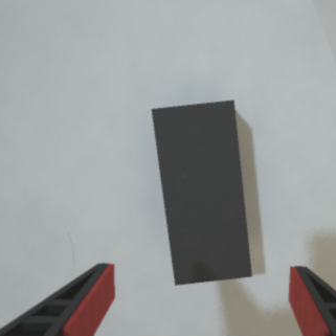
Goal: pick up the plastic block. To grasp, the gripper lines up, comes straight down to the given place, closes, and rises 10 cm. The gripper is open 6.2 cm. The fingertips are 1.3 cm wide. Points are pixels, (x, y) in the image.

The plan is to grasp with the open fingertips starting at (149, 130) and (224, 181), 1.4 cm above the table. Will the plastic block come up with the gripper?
No.
